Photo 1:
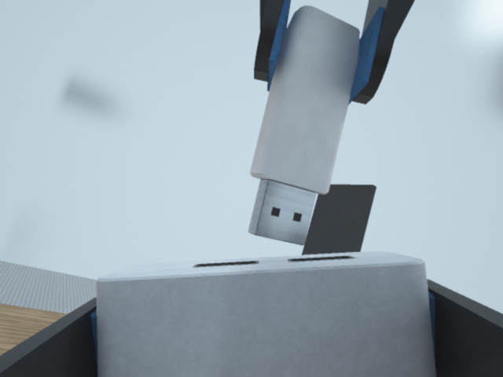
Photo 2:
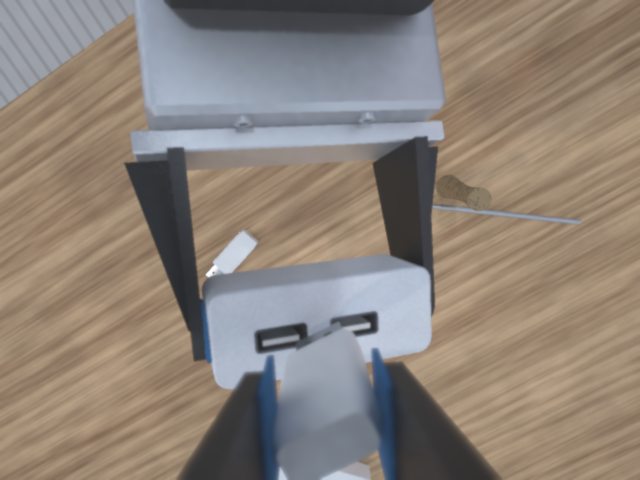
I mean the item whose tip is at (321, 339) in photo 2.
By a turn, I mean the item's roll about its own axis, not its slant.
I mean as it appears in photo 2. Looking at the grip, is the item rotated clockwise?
no
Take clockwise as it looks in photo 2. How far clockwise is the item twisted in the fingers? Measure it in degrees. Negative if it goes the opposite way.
-23
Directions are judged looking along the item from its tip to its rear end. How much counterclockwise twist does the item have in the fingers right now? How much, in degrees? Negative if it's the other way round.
-23
